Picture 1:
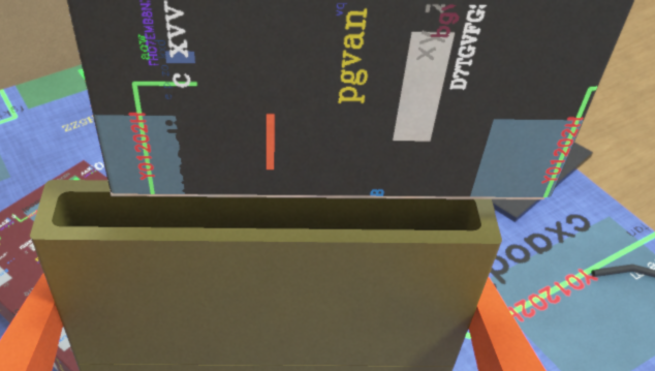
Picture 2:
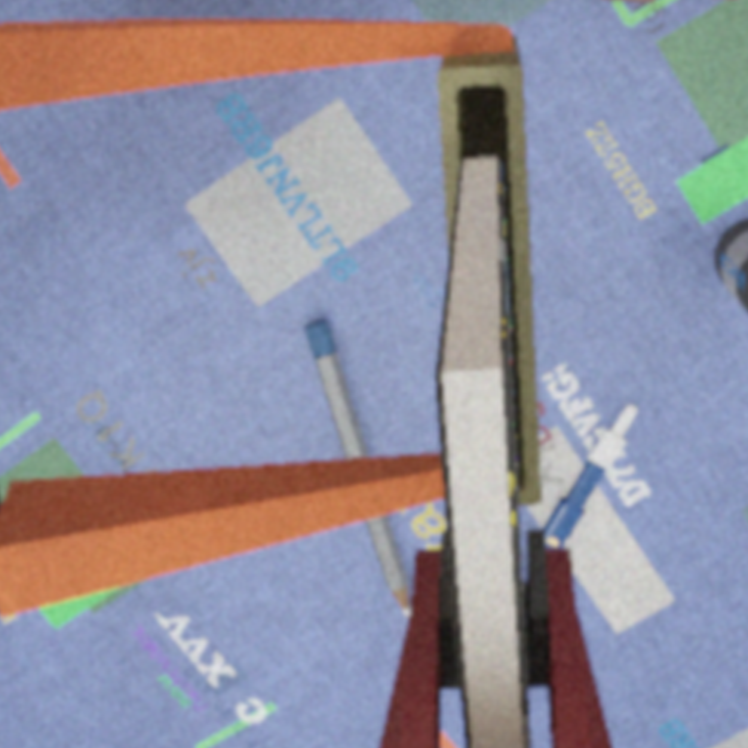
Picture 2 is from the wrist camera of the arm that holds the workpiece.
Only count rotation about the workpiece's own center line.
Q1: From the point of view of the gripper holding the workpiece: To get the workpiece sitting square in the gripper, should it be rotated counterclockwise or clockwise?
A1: Clockwise
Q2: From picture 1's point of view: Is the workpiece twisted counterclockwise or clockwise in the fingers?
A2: Counterclockwise
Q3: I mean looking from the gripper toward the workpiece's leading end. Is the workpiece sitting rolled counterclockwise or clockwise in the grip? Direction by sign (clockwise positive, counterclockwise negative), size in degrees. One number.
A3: -2.8
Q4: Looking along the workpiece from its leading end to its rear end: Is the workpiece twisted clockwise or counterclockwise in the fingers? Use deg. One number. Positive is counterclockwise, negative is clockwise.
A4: -2.8
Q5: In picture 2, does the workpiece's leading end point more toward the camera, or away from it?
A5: Away
